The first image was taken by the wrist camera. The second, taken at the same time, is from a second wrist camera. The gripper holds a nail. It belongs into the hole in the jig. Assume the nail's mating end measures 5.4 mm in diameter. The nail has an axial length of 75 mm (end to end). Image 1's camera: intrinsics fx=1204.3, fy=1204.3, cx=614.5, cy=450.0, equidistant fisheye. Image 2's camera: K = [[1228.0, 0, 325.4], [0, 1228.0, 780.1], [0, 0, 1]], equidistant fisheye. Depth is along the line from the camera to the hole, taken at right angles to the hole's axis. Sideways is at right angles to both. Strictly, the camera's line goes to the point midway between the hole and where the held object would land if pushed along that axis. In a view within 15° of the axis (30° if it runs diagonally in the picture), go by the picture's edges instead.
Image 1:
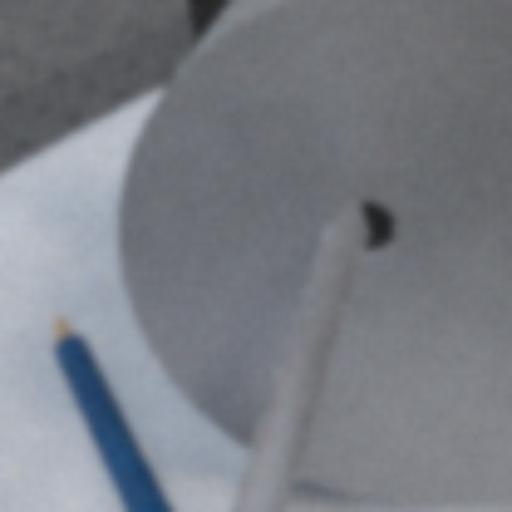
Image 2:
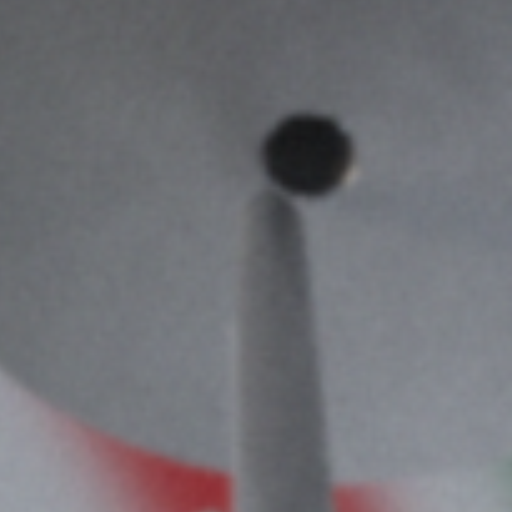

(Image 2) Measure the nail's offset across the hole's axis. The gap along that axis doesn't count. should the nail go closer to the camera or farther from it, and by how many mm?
closer to the camera, 3 mm
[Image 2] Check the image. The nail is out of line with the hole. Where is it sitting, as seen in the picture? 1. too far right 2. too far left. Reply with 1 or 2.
2
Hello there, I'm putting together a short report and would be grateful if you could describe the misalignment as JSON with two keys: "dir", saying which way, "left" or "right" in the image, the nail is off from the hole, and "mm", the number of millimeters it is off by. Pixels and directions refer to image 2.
{"dir": "left", "mm": 4}
